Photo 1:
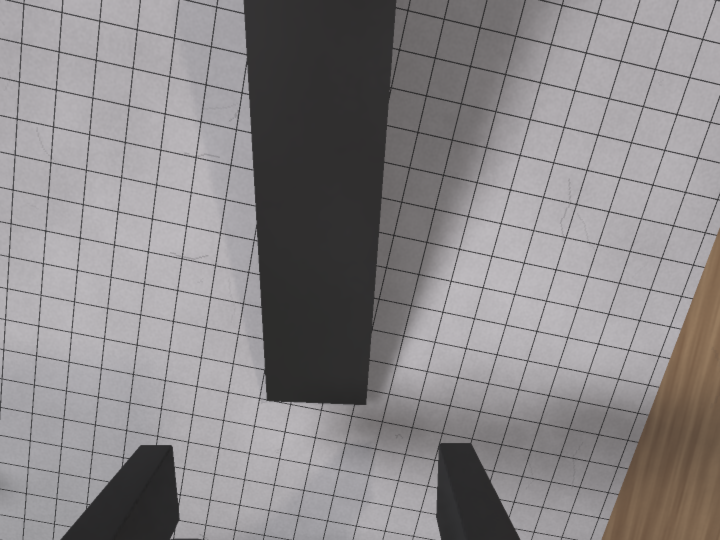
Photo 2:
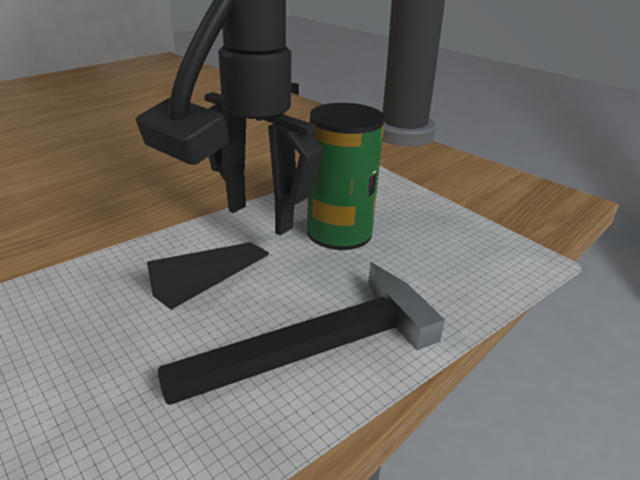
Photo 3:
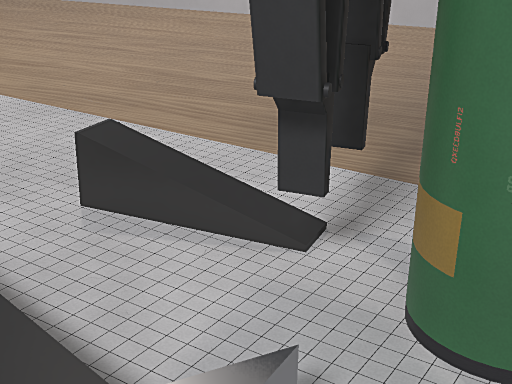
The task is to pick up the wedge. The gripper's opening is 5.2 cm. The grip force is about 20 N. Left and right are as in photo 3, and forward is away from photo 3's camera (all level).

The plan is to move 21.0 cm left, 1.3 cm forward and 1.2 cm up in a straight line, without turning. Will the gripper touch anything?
No
